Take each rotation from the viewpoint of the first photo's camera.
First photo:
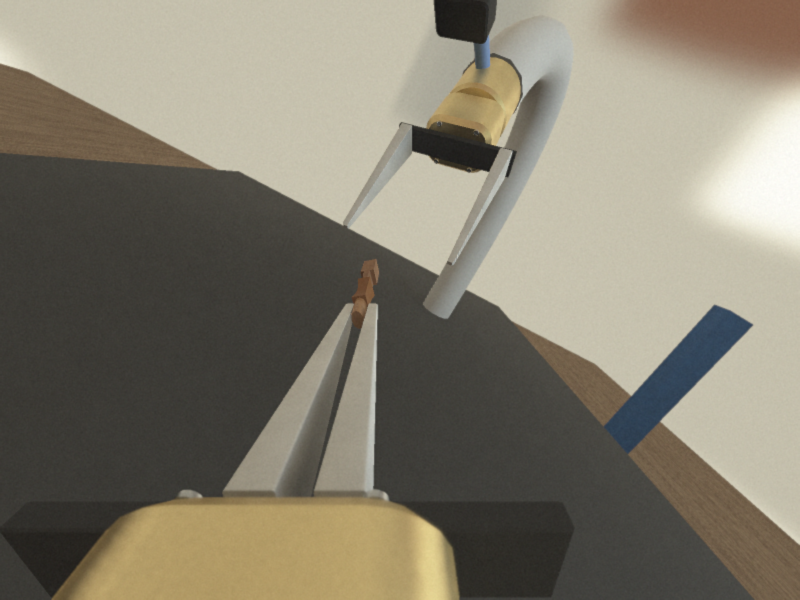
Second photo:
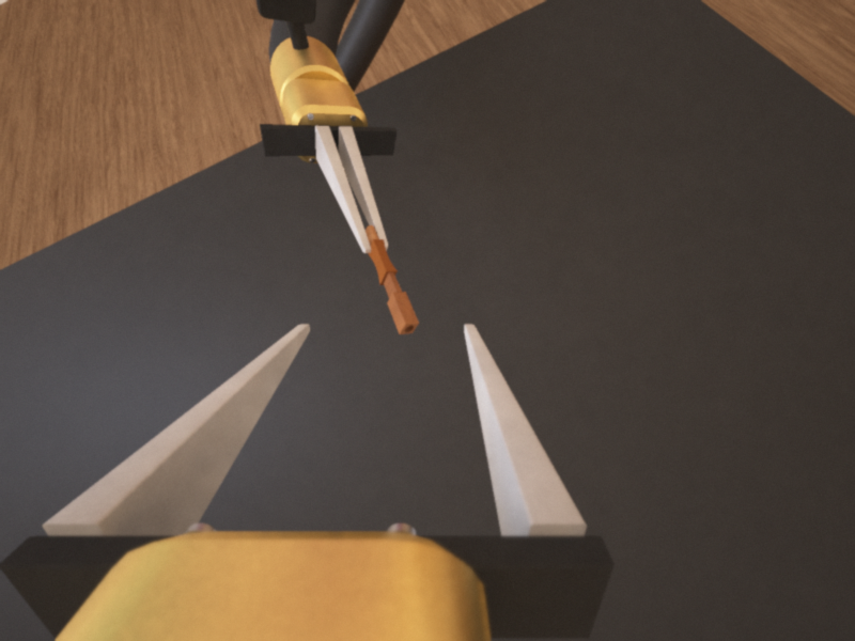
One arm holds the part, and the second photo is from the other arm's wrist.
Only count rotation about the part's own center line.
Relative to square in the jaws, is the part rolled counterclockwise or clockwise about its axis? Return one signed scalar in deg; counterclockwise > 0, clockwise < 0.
10.6
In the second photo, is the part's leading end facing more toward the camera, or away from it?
toward
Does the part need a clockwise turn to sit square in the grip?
yes
